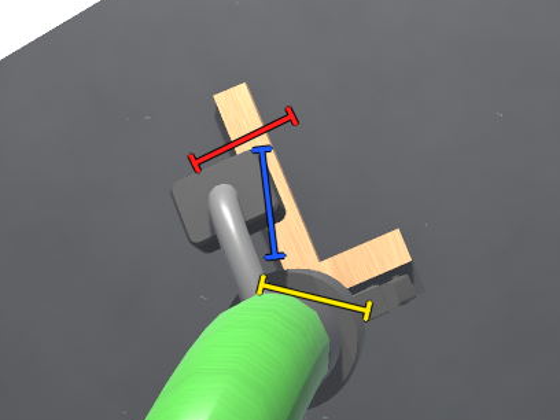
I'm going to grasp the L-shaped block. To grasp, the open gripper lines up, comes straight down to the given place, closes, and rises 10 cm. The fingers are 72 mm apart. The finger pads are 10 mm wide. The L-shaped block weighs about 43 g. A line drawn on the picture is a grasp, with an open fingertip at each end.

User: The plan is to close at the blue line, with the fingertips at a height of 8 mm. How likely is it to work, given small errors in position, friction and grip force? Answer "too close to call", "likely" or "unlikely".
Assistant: unlikely
